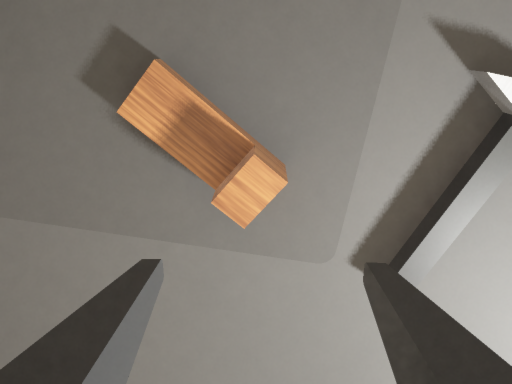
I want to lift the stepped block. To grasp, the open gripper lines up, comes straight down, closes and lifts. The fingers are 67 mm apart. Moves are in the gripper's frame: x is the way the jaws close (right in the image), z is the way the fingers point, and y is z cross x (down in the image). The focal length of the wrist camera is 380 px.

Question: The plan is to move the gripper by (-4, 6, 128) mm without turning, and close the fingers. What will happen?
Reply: It's held firmly, and lifts cleanly.

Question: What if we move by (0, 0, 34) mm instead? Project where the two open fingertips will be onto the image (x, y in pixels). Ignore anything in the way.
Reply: (183, 223) and (343, 225)

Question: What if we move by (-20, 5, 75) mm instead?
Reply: (161, 197) and (289, 199)

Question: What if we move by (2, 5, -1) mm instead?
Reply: (168, 281) and (367, 284)

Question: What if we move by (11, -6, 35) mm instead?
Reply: (210, 208) and (372, 211)

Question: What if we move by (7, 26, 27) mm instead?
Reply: (200, 286) and (359, 289)

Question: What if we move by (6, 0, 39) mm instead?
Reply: (198, 218) and (355, 221)

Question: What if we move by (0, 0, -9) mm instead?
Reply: (155, 283) and (371, 287)
